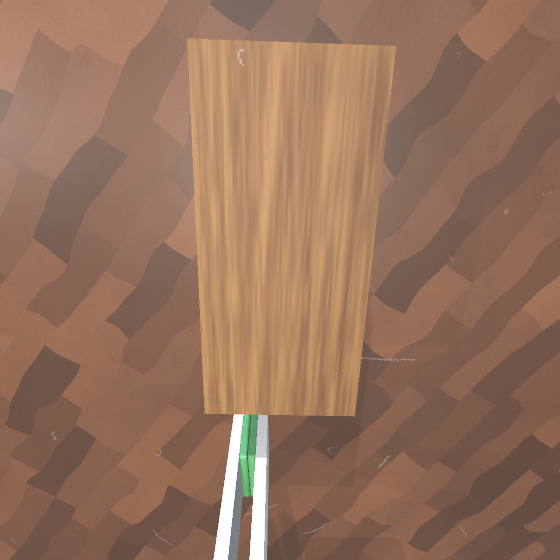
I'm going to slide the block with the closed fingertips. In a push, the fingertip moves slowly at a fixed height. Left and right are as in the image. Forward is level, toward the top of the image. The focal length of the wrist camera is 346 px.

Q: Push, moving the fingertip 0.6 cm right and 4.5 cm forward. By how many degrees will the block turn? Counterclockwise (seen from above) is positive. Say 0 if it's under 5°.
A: 0

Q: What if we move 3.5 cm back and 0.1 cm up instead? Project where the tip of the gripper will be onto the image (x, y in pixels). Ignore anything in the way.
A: (254, 506)

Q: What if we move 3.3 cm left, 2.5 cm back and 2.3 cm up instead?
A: (144, 546)
